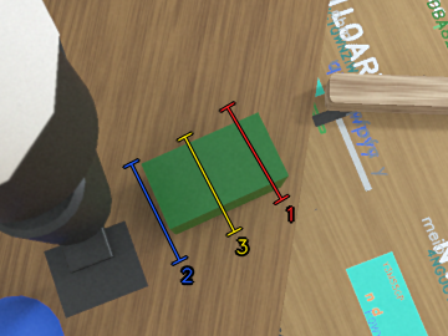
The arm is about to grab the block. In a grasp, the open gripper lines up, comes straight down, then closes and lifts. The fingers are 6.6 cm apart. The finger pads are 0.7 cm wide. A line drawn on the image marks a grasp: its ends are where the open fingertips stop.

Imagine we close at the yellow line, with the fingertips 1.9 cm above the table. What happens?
It's held firmly, and lifts cleanly.
